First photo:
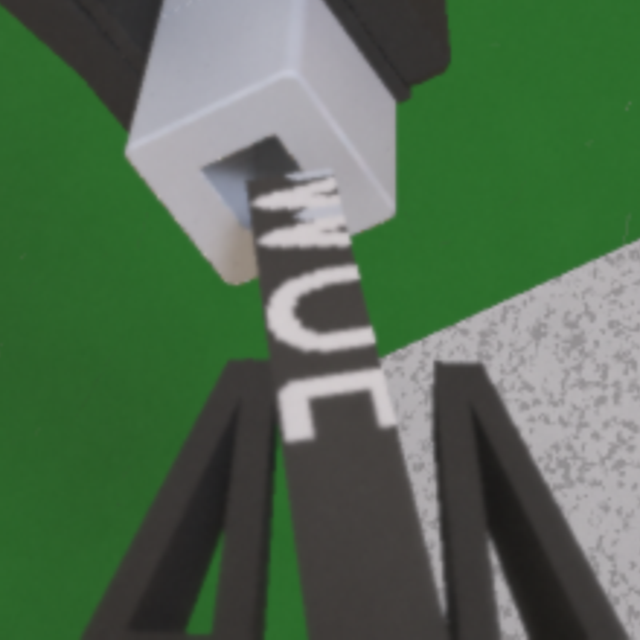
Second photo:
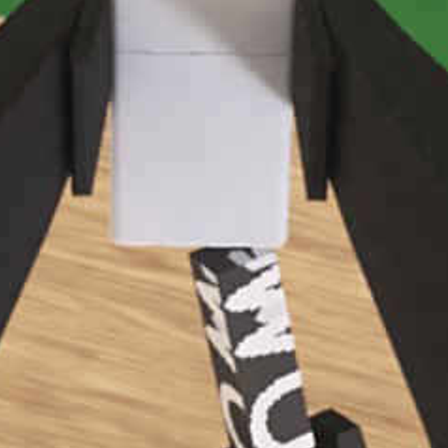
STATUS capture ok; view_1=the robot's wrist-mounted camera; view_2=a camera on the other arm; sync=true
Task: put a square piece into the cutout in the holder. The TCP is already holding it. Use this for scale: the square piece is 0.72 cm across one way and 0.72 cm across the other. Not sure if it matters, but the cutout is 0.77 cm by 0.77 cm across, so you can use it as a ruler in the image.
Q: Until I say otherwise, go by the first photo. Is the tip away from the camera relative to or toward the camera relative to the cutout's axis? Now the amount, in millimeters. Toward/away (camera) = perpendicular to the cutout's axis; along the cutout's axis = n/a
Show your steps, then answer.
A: The first photo: tip at [293, 213], cutout at [260, 184]
The second photo: tip at [230, 252], cutout at [198, 206]
Let g be the gap along the axis, d the offset away from the first photo's camera, and s the offset to the right in the first photo
s ≈ 3.0 mm
In the first photo it looks 1.9 mm out along the axis: 0.63 g + 0.78 d - 0.01 s = 1.9
In the second photo it looks 4.8 mm out along the axis: 0.89 g - 0.36 d - 0.27 s = 4.8
Solving: g = 5.5 mm, d = -2.0 mm
So: Toward, 2.0 mm

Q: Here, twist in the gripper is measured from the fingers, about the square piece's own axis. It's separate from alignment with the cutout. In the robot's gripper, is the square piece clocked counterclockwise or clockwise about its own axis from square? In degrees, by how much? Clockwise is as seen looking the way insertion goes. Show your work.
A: Across its tip, its midline runs from [250, 219] to [336, 206]
Square in the fingers, that would run from [250, 215] to [336, 210]
So it's rolled about 6° counterclockwise
So: Counterclockwise, 6°

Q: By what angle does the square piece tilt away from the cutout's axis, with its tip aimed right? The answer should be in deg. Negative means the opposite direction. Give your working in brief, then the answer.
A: Tip at [293, 213]
30 mm back along its center line: [340, 460]
If it were straight, that would be at [266, 518]
The difference has a component of 66.6 px right
At about 15.69 px/mm, that's 66.6 / 15.69 = 4.2 mm
Its back end leans asin(4.2 / 30) = 8° that way, so its tip points left
So: -8

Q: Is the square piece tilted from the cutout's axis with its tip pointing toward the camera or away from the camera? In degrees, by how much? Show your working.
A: Tip at [293, 213]
30 mm back along its center line: [340, 460]
If it were straight, that would be at [266, 518]
The difference has a component of 56.3 px toward the camera
At about 11.07 px/mm, that's 56.3 / 11.07 = 5.1 mm
Its back end leans asin(5.1 / 30) = 10° that way, so its tip points away from the camera
So: Away, 10°

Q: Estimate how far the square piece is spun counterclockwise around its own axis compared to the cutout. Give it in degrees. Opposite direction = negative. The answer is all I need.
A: -25

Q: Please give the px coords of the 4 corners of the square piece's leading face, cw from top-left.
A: [245, 181], [331, 168], [340, 244], [255, 257]

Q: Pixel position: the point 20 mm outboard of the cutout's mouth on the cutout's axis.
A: [240, 356]

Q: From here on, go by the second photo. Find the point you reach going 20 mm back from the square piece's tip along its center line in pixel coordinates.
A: [265, 415]

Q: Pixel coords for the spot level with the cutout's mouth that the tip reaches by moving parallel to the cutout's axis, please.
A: [231, 206]

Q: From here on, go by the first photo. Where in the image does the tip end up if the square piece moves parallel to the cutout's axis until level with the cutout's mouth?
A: [297, 170]
